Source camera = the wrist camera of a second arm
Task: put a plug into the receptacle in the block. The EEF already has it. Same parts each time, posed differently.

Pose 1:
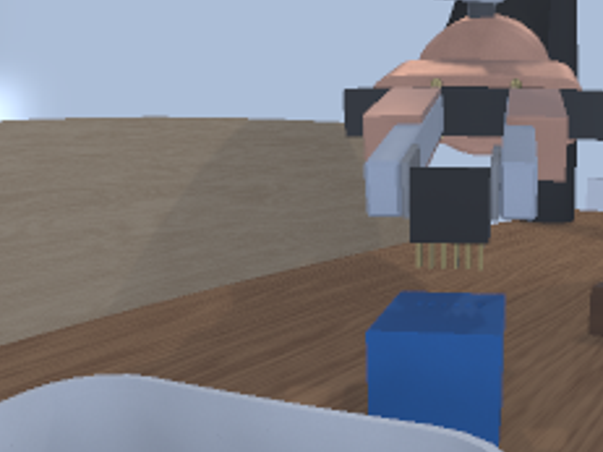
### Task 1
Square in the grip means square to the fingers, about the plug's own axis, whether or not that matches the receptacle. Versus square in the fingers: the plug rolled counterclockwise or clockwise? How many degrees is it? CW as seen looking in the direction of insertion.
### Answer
0.0 degrees

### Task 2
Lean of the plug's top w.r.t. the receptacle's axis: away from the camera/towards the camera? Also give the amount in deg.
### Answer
0.0 degrees

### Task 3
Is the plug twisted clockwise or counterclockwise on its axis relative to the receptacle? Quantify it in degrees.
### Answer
0.0 degrees

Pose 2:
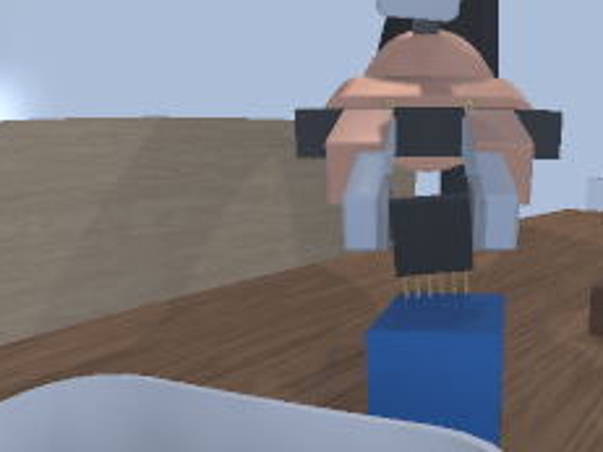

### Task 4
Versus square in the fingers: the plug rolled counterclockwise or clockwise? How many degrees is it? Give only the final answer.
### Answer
counterclockwise, 1.3 degrees

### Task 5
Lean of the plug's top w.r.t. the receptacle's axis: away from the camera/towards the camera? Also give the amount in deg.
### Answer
towards, 10.1 degrees

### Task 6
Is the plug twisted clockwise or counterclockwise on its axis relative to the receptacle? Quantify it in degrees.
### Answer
counterclockwise, 9.2 degrees

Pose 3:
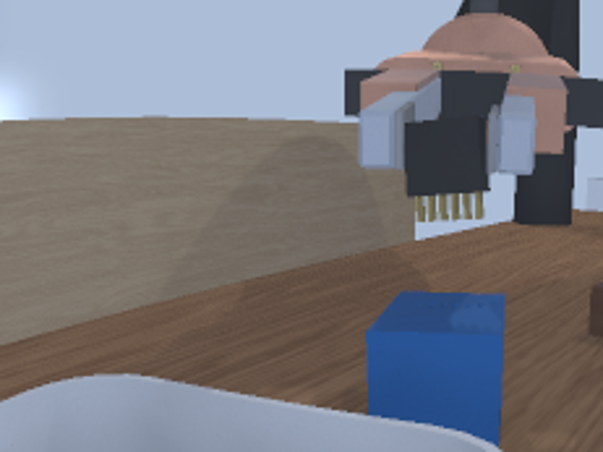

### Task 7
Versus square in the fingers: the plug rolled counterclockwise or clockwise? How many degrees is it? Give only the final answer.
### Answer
clockwise, 13.5 degrees

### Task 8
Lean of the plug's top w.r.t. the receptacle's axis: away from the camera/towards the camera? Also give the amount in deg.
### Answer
away, 4.0 degrees

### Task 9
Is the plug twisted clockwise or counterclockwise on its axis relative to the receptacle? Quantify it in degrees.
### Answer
clockwise, 13.3 degrees

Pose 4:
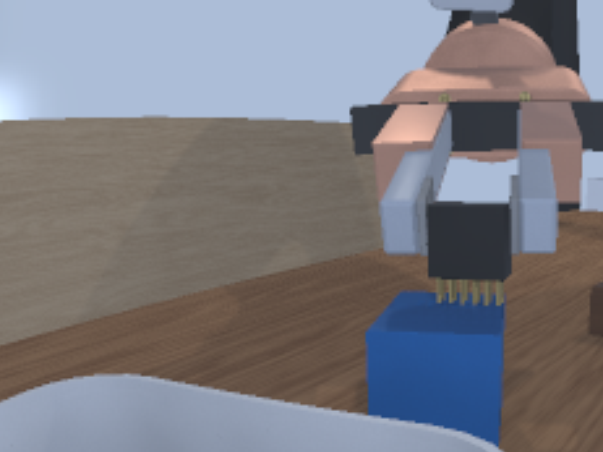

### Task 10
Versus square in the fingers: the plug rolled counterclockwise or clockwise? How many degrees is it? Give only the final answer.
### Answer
clockwise, 12.1 degrees

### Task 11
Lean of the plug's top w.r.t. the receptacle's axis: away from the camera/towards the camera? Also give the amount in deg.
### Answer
towards, 2.0 degrees

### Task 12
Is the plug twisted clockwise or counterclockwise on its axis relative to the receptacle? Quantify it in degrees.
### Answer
clockwise, 12.1 degrees

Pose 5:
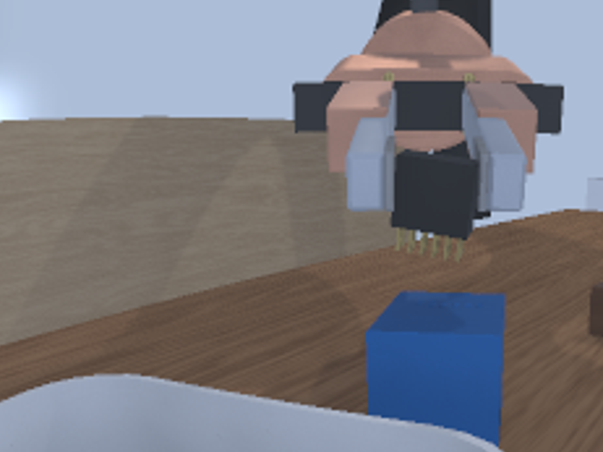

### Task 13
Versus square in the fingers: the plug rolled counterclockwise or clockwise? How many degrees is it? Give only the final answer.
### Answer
clockwise, 16.5 degrees

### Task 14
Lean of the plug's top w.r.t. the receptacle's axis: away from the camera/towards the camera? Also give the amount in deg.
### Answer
towards, 13.3 degrees

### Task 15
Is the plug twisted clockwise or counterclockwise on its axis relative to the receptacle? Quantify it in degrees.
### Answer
clockwise, 6.7 degrees
